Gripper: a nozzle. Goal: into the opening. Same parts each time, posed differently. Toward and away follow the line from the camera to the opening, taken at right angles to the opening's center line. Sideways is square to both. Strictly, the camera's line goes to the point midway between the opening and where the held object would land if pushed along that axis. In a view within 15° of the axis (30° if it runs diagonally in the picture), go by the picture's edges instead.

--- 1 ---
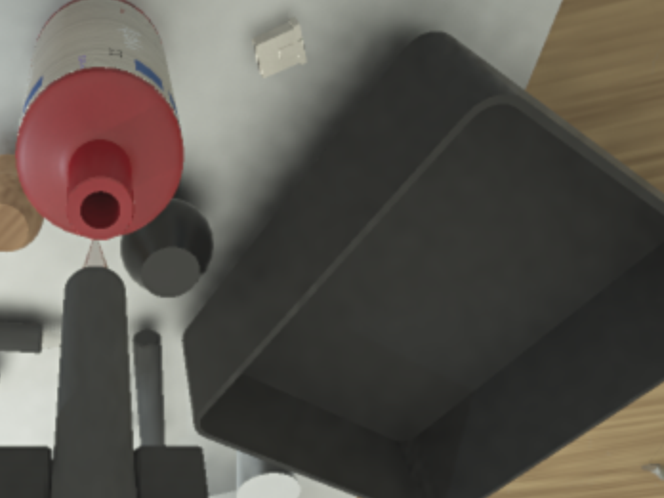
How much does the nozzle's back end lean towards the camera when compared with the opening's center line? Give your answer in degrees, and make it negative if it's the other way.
1

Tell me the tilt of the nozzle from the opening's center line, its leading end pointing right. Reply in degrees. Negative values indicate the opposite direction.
0

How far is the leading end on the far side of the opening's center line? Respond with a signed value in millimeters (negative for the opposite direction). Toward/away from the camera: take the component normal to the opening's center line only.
2.3
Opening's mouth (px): (100, 210)

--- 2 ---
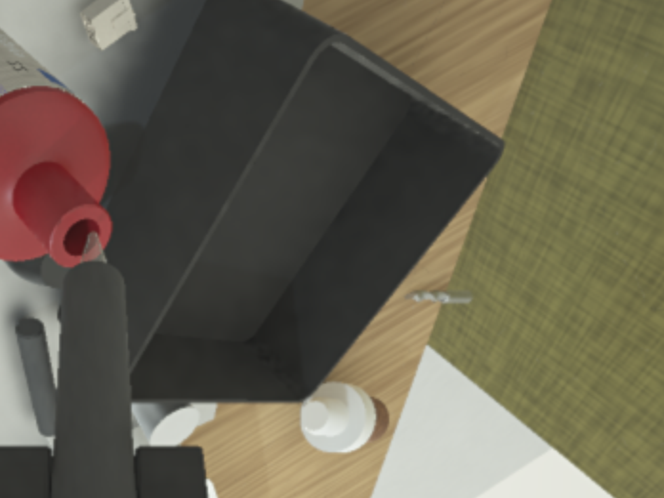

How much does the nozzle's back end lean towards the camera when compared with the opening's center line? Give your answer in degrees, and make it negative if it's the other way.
21

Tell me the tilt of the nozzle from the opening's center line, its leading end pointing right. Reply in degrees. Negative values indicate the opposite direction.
21

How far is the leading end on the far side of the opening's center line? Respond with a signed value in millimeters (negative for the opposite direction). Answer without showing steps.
-0.7
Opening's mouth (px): (81, 237)

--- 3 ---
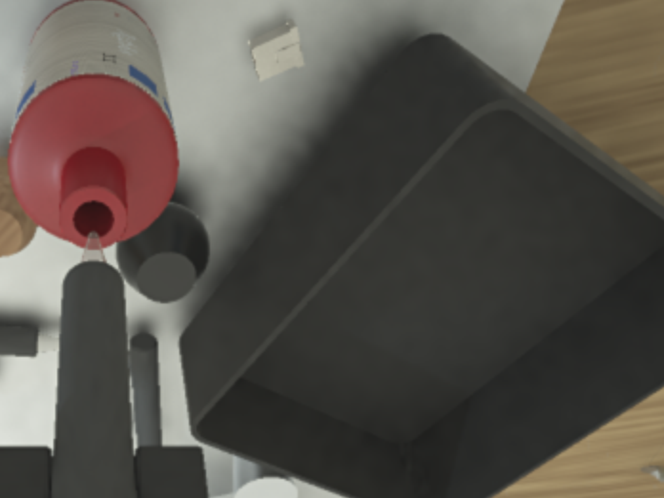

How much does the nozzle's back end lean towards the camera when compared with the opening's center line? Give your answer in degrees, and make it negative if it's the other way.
0

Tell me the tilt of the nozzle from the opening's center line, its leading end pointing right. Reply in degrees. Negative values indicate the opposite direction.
0

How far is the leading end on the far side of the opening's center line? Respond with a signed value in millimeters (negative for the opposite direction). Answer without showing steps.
0.0
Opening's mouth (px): (93, 220)

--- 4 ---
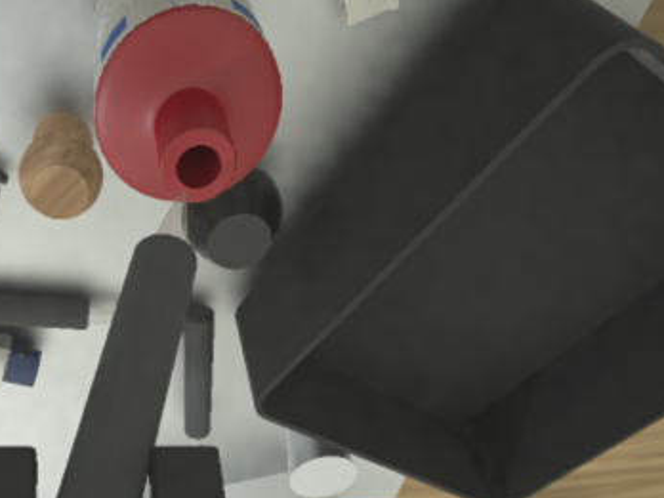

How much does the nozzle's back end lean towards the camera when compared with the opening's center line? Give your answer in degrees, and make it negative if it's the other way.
-4

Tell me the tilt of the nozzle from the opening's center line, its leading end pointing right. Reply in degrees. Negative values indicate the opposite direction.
16

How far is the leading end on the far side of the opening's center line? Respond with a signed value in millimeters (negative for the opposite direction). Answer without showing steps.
2.9
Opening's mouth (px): (198, 167)

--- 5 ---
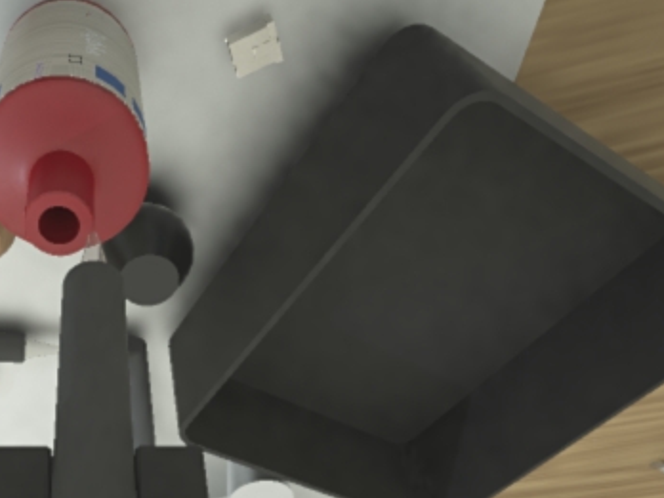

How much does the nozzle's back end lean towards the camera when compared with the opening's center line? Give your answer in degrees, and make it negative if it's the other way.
0

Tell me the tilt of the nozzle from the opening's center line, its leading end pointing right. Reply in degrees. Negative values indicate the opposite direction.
0

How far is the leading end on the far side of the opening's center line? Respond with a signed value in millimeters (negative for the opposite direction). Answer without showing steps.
0.7
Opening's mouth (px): (58, 225)

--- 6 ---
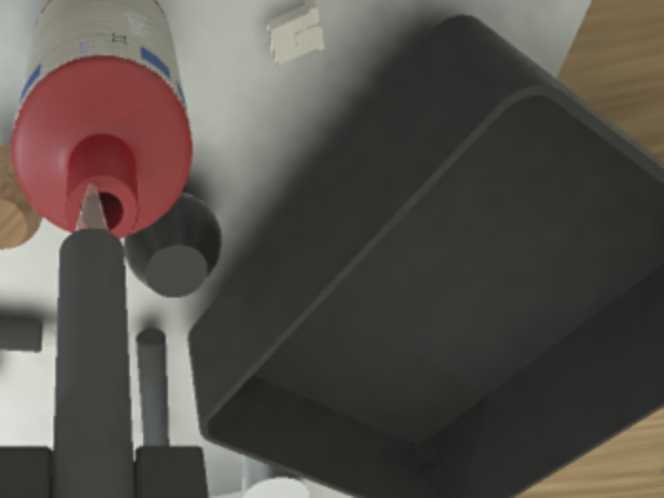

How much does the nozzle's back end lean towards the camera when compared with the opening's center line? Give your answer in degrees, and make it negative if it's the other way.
-9

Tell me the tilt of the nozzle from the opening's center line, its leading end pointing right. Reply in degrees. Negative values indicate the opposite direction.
-1

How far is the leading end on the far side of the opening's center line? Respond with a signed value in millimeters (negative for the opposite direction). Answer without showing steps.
-6.2
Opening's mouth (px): (101, 212)

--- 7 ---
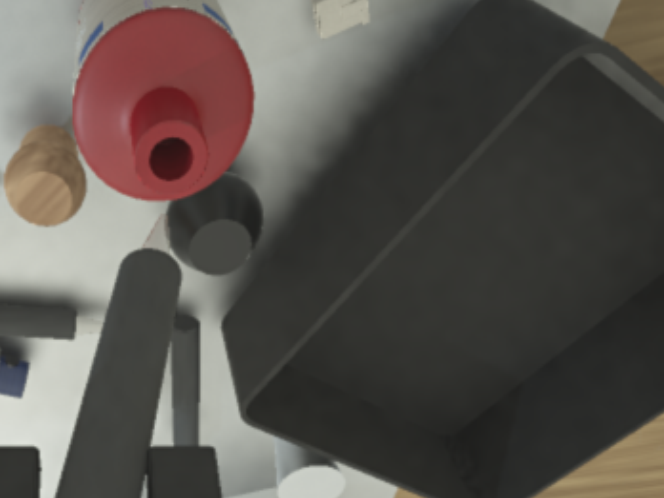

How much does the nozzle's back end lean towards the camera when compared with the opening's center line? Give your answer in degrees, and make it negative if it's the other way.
-3

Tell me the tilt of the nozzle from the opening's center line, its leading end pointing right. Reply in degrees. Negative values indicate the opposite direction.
12

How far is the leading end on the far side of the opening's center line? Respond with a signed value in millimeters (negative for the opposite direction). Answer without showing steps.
8.9
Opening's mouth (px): (171, 159)

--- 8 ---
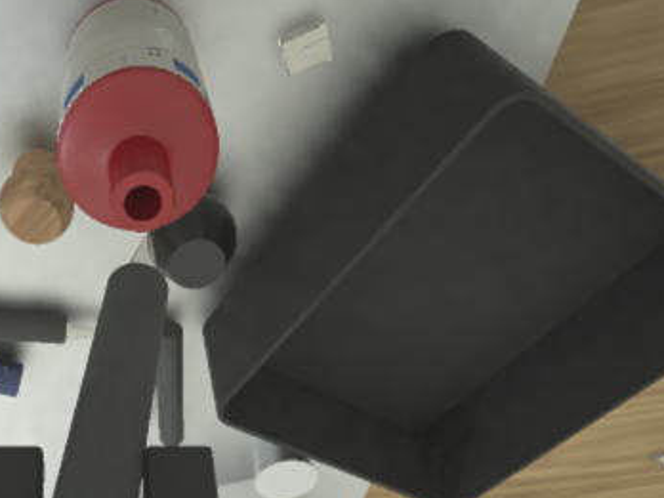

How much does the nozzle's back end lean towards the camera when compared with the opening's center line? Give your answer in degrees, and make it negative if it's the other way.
2

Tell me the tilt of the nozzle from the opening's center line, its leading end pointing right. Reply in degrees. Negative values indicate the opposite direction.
9

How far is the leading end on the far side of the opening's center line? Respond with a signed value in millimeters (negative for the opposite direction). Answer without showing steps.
-1.9
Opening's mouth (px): (142, 203)
